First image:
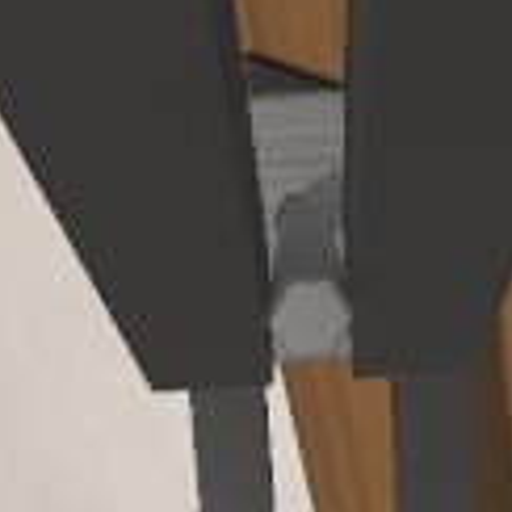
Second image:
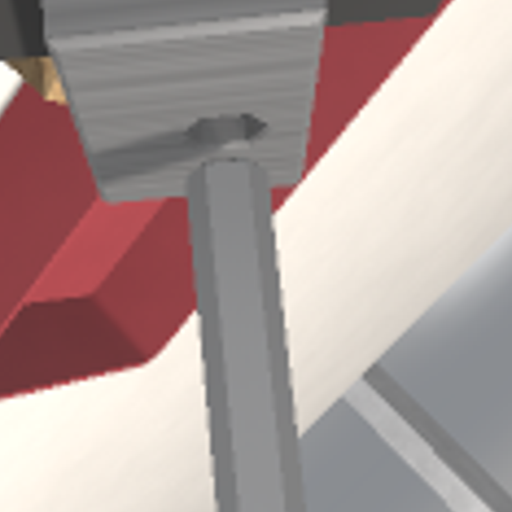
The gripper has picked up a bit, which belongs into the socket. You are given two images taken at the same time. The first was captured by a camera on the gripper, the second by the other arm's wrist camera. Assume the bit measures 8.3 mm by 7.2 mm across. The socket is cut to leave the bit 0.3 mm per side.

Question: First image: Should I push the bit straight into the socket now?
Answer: Yes. It's lined up and straight, so guide it straight in.
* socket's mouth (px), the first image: (302, 221)
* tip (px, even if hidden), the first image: (304, 223)
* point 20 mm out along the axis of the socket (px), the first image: (303, 235)
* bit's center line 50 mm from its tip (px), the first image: (306, 267)
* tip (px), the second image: (226, 170)
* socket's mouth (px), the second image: (224, 133)
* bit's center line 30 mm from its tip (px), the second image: (257, 470)
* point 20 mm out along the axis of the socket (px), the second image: (244, 326)
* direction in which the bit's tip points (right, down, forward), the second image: [-0.09, -0.97, 0.24]
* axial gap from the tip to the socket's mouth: 3.9 mm
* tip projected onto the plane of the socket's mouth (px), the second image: (222, 133)
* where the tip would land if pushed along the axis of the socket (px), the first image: (304, 220)
